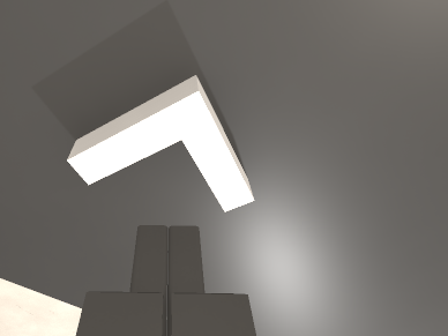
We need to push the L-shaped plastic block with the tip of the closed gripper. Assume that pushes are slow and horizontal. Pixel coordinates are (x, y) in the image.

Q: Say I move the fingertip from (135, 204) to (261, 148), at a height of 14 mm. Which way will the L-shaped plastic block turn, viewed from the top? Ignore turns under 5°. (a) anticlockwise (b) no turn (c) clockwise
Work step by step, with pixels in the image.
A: In the image, it goes mostly right.
The center of mass is at (173, 144).
The push's line passes below the center of mass.
Pushing right, below the center of mass, turns it counterclockwise.
Answer: a
